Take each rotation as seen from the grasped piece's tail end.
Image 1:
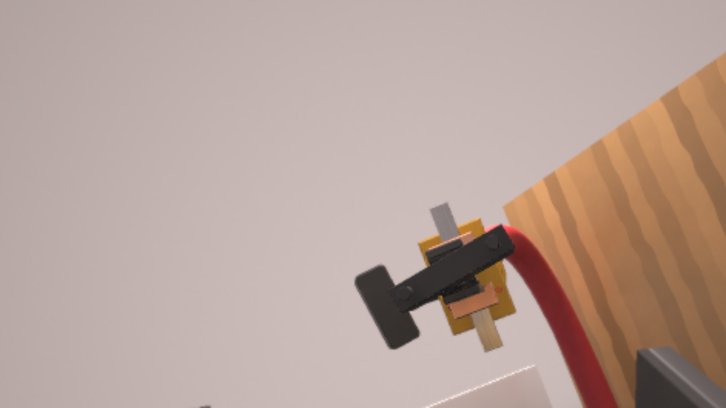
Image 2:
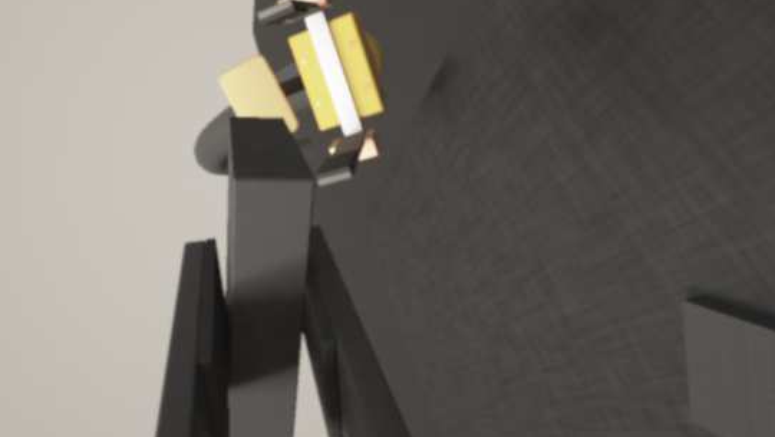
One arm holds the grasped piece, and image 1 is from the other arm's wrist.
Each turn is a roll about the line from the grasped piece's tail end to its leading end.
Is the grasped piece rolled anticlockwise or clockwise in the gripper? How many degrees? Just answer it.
9° clockwise
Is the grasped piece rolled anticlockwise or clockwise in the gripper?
Clockwise
